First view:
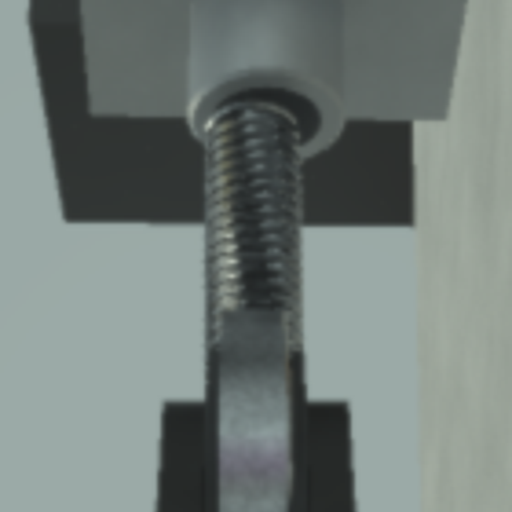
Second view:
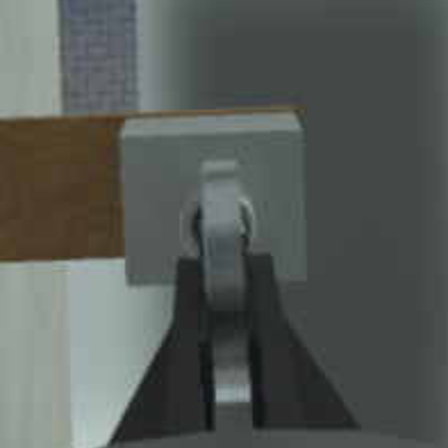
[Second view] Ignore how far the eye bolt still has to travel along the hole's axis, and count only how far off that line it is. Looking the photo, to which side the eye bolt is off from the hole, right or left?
Right
